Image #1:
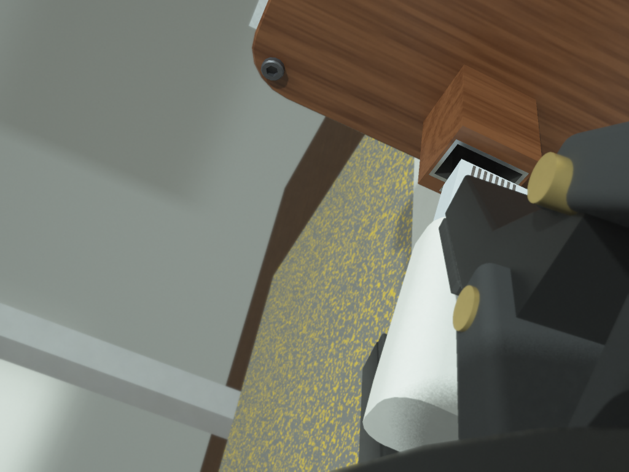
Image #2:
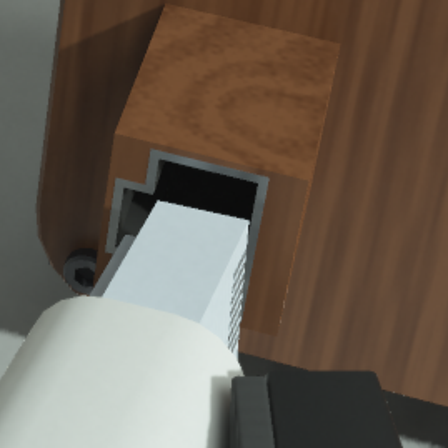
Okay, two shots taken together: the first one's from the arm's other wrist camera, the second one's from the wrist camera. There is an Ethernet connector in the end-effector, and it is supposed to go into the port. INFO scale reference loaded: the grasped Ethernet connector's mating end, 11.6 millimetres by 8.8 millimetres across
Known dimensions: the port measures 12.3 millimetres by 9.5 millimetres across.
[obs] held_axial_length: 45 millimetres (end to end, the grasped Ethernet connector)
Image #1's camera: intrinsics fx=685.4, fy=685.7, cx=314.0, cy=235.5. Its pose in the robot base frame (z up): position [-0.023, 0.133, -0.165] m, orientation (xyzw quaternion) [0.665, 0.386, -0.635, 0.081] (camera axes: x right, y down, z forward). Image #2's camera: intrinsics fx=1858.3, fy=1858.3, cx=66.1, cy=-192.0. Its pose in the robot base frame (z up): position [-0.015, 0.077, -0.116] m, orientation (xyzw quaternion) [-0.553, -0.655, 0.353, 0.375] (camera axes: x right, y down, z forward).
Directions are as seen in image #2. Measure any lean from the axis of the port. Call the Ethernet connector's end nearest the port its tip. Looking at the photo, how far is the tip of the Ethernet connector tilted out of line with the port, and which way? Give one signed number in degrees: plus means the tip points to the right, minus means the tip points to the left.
6°
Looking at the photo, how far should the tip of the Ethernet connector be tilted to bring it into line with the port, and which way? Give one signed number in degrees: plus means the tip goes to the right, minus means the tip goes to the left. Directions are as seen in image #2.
-6°
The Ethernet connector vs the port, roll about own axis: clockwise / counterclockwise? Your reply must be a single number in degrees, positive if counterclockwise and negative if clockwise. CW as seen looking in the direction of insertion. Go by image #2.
+6
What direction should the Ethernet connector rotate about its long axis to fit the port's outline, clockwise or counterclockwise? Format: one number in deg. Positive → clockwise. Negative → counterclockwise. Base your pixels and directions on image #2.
+6
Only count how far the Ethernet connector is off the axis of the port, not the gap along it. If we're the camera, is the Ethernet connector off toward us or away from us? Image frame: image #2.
away from us
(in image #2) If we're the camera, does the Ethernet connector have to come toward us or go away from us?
toward us
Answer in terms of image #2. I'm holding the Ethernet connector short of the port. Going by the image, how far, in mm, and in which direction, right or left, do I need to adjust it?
1 mm, left
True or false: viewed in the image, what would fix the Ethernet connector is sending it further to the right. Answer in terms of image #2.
False
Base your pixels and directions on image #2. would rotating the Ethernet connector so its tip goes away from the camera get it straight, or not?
no
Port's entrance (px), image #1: (478, 173)
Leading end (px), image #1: (485, 186)
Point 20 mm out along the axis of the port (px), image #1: (478, 263)
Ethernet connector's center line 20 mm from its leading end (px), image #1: (463, 279)
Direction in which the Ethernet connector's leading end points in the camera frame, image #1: [0.31, -0.71, 0.63]
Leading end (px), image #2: (198, 279)
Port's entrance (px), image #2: (197, 236)
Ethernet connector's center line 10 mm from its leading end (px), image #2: (158, 359)
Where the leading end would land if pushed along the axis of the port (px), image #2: (207, 247)
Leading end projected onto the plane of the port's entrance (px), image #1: (484, 172)
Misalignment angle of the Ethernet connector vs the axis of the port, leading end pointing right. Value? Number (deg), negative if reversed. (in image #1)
+9
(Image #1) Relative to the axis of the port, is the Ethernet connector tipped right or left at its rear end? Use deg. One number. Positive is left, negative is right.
+9
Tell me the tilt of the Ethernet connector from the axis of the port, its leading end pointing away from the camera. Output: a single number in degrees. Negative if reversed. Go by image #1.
-1
